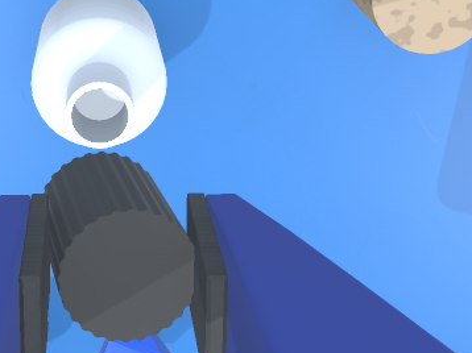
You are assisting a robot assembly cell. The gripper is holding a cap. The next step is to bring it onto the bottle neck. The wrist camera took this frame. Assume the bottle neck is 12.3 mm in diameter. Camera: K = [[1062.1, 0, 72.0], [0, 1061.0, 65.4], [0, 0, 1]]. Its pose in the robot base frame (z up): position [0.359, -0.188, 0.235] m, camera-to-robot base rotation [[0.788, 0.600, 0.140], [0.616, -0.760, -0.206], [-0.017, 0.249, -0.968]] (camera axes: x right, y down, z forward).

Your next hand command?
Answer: Tilt the cap's back end 9° to the left, pivoting on its leading end. Move the cap 2 mm toward the viewer. Then slide it straight on.
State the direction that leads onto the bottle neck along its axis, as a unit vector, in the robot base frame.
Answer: [0.00, 0.00, -1.00]
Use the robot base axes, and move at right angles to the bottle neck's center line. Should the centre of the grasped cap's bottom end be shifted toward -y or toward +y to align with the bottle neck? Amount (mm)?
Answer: +y, 2 mm
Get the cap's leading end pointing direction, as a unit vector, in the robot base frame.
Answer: [-0.11, -0.11, -0.99]
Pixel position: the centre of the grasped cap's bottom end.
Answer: (99, 210)
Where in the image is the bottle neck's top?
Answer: (99, 115)
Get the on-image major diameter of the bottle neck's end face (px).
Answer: 70 px
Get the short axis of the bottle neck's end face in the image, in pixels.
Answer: 66 px
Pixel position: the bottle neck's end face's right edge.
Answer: (134, 115)
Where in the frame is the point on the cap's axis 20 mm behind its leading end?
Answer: (126, 269)
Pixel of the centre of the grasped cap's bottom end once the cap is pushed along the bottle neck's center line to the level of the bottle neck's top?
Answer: (97, 125)
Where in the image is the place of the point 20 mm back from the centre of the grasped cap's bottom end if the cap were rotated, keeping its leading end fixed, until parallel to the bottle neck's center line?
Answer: (101, 272)
